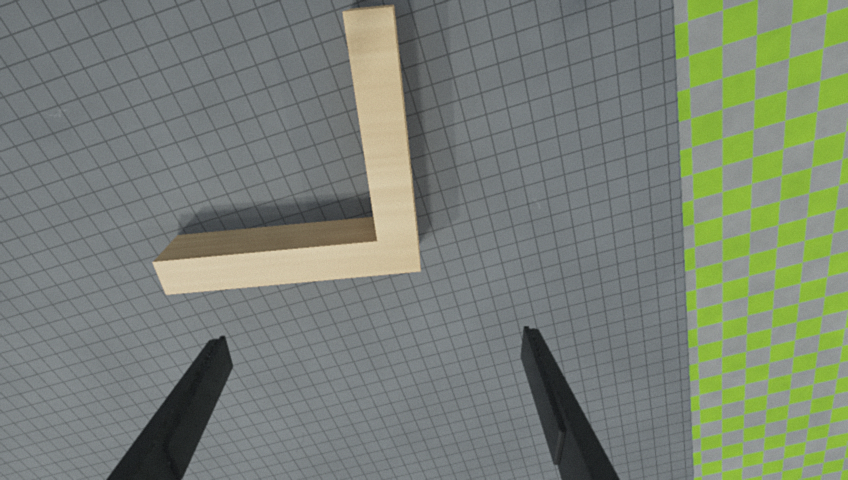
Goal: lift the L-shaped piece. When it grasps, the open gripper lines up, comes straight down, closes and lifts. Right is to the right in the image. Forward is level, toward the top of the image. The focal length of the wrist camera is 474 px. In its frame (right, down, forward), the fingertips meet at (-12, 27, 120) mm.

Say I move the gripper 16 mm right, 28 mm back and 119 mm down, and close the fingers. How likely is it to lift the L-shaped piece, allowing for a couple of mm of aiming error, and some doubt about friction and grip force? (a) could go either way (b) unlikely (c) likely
b

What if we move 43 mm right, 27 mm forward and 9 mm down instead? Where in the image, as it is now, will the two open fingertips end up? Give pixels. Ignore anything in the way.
(398, 236) and (697, 227)

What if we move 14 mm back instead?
(240, 392) and (516, 382)

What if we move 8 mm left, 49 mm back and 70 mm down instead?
(285, 329) and (456, 324)

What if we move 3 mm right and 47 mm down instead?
(282, 257) and (499, 251)

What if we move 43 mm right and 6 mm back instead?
(402, 364) and (682, 355)

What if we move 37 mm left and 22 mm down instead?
(124, 303) and (379, 295)

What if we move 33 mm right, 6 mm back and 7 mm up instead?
(360, 387) and (656, 376)

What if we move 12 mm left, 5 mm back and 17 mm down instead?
(209, 324) and (465, 316)
